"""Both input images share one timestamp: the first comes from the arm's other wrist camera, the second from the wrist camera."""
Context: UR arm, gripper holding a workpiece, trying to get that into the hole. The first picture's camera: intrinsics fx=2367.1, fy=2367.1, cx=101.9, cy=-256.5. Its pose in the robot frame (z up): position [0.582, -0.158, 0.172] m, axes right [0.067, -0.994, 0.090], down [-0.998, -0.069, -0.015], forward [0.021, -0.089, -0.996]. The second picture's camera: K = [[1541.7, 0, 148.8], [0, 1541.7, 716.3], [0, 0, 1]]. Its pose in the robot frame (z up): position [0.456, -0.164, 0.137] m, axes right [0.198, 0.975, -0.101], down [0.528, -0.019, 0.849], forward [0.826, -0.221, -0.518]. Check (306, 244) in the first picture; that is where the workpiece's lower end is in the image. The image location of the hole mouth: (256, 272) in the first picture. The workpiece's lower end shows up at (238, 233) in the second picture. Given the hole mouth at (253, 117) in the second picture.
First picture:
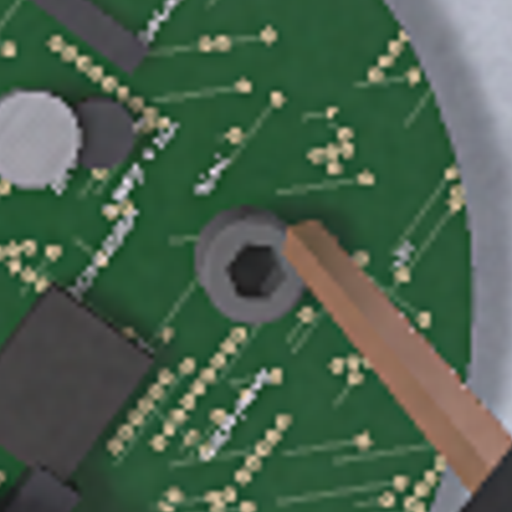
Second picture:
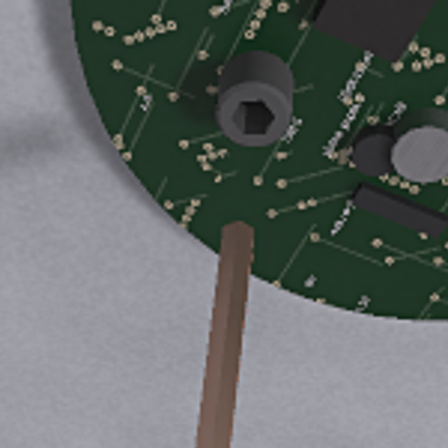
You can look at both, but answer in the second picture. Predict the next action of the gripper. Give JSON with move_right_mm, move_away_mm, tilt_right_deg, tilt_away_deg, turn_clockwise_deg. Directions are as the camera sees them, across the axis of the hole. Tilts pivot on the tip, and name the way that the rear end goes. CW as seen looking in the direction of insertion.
{"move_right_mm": 0.2, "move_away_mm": -4.3, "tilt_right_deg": 1, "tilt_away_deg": 1, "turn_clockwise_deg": 23}
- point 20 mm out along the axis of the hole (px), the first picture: (307, 340)
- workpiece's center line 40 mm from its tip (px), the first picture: (459, 425)
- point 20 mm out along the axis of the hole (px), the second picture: (238, 262)
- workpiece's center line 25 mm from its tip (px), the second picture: (215, 428)
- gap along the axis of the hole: 11.3 mm
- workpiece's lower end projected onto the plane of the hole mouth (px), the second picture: (246, 155)
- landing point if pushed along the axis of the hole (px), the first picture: (278, 212)
